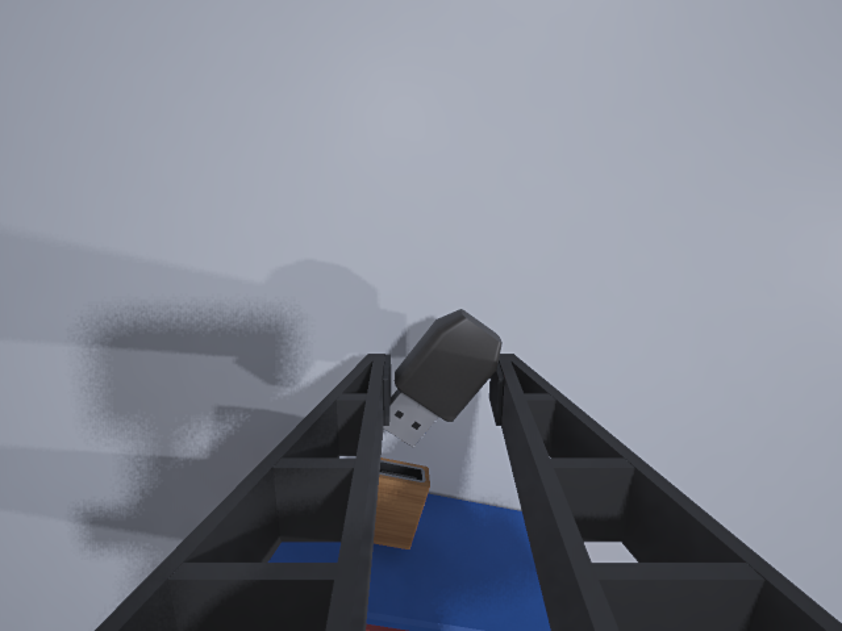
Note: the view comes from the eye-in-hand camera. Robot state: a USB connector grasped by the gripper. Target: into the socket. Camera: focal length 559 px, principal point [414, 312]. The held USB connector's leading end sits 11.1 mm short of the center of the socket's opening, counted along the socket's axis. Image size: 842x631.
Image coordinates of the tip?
[394, 431]
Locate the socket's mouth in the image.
[399, 470]
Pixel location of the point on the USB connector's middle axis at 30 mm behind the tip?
[466, 344]
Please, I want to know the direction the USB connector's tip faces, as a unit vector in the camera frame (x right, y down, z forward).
[-0.60, 0.77, 0.24]
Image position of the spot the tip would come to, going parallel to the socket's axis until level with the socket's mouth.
[384, 467]
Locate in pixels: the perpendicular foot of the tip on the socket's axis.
[410, 435]
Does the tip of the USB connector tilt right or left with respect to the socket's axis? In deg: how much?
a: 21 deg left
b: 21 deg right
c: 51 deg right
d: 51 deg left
a
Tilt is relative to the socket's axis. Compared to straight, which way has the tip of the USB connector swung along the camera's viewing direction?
Toward the camera
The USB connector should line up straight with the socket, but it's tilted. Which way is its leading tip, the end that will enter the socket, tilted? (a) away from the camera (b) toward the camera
b
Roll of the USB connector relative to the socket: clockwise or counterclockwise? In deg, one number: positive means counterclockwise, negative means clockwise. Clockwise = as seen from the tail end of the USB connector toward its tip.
-2
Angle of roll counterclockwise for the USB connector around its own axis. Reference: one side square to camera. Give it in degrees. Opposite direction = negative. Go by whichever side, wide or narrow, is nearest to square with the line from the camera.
+18
